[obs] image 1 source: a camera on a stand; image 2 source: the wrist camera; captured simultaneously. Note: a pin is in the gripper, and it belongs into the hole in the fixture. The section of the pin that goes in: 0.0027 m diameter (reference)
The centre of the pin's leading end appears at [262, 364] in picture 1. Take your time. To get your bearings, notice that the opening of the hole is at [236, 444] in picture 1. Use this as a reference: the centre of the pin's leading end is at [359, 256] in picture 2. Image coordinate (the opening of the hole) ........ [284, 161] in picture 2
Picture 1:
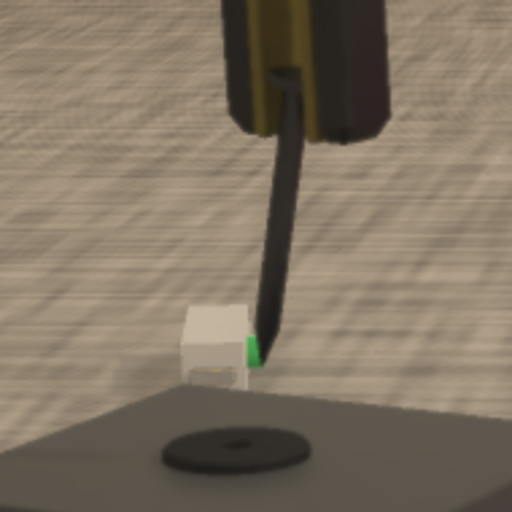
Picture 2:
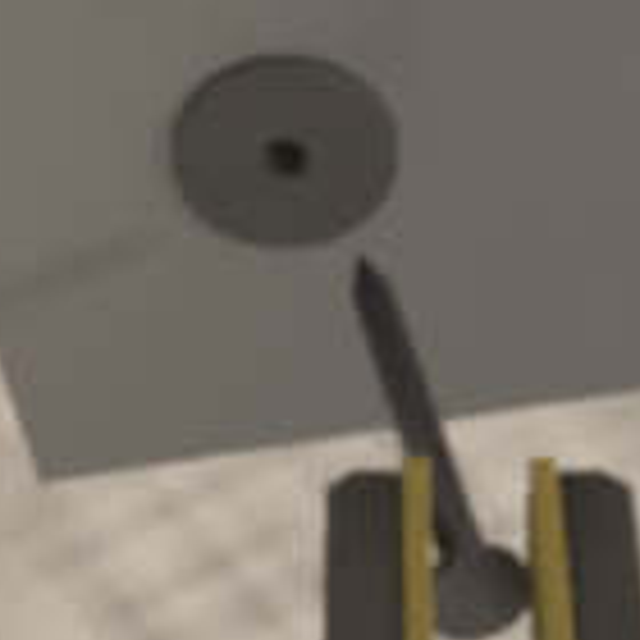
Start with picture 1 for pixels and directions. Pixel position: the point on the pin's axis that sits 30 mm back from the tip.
[298, 82]
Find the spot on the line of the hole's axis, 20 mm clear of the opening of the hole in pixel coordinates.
[227, 255]
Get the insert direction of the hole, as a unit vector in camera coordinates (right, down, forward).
[0.02, 0.97, 0.25]
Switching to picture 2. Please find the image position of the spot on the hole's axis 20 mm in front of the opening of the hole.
[274, 354]
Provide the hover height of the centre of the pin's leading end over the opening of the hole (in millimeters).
9 mm
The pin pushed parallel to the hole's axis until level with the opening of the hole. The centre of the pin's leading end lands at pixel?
[359, 171]
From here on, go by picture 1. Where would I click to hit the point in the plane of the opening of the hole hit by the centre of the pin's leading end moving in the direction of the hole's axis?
[266, 452]
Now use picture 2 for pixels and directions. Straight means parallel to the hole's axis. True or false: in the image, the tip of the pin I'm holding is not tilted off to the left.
False
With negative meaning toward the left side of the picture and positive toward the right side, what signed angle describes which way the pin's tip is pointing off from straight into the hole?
-12°
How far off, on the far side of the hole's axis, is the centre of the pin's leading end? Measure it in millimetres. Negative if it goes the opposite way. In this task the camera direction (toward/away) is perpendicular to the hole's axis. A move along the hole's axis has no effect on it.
1
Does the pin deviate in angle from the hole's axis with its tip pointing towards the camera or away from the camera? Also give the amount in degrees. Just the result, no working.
away, 1°
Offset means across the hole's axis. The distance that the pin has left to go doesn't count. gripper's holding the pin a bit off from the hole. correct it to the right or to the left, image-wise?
to the left
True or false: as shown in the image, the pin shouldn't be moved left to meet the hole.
False
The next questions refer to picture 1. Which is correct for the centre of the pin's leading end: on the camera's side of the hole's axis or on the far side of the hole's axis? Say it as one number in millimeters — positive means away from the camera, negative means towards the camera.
-4
